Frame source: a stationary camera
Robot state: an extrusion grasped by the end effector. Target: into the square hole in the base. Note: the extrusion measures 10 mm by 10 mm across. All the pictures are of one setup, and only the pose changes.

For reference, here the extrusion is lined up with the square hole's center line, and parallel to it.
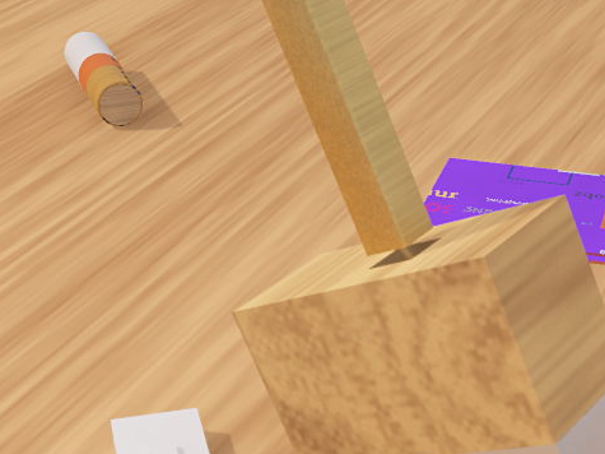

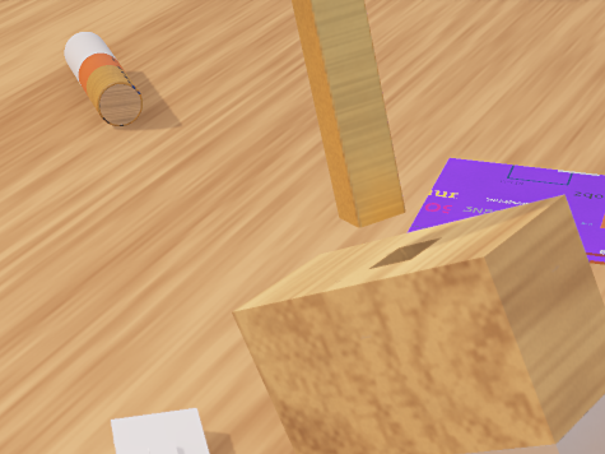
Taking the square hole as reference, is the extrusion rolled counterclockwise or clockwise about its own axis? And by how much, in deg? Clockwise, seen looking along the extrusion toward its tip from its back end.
clockwise, 30°

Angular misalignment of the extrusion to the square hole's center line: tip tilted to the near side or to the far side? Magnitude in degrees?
far side, 9°

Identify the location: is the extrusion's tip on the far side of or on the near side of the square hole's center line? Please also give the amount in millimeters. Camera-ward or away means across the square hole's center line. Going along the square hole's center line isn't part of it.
far side, 3 mm
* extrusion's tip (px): (372, 214)

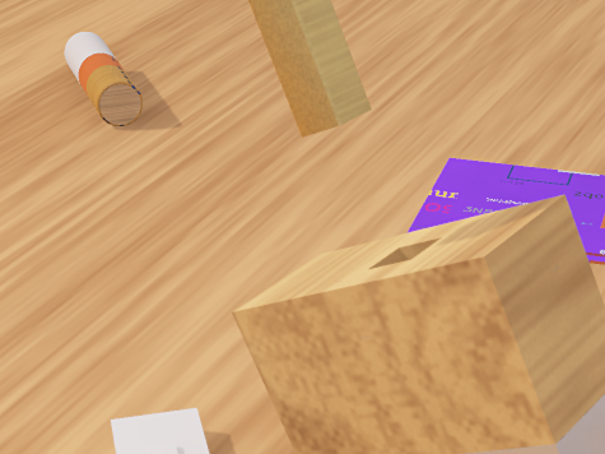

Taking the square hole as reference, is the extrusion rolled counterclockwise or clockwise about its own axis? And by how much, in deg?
0°

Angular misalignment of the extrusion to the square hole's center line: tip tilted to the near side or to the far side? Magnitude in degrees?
near side, 1°

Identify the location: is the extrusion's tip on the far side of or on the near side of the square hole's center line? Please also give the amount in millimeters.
near side, 3 mm
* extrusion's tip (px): (336, 123)

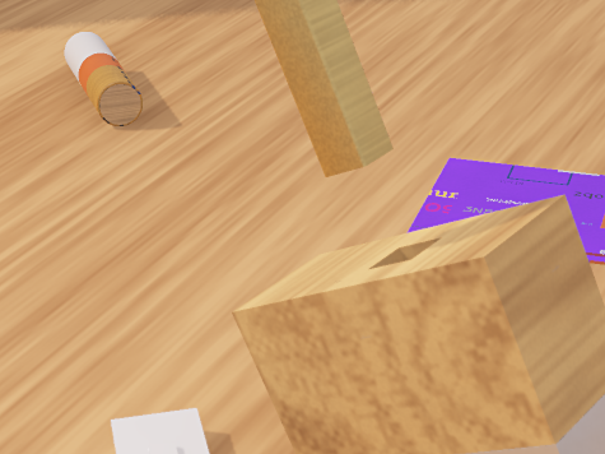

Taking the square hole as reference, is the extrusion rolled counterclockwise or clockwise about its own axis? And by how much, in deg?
counterclockwise, 2°

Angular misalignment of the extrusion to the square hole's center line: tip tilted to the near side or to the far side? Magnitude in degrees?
far side, 1°

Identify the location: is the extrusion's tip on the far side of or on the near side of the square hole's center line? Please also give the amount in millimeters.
near side, 1 mm
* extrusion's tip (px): (359, 163)

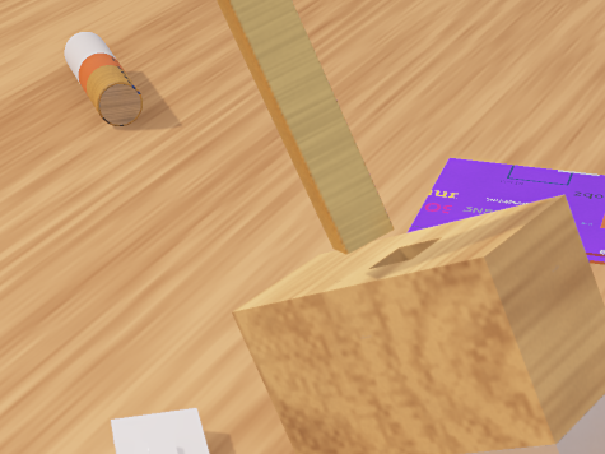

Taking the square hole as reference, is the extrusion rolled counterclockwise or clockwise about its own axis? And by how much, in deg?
clockwise, 36°

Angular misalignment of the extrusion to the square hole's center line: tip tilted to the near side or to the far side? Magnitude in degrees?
far side, 3°

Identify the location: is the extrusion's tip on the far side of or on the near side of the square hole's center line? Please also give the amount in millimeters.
near side, 7 mm
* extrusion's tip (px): (363, 238)

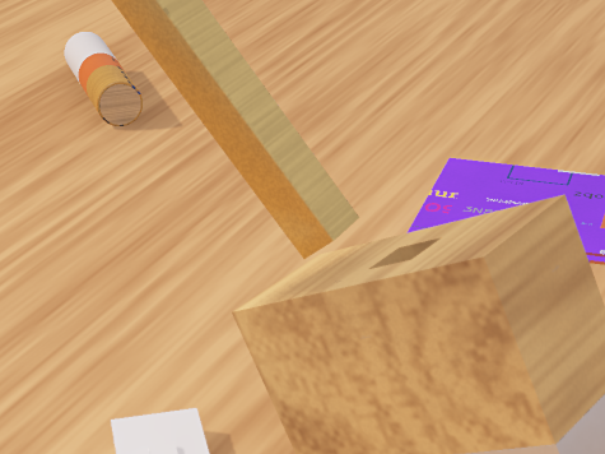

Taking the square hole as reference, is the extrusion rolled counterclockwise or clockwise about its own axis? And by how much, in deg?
counterclockwise, 1°

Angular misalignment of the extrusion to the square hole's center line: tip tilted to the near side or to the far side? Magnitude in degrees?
near side, 4°

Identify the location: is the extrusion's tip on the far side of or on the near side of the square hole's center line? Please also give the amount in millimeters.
far side, 11 mm
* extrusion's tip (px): (331, 238)
